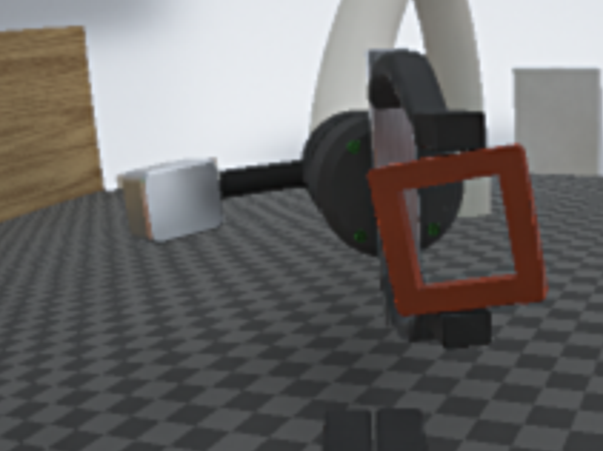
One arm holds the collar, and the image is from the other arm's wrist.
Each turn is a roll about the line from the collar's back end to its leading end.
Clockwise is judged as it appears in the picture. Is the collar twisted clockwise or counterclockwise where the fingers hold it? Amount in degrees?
Counterclockwise, 9 deg
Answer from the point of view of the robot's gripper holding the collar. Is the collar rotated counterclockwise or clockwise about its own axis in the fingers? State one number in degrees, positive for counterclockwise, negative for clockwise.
-9
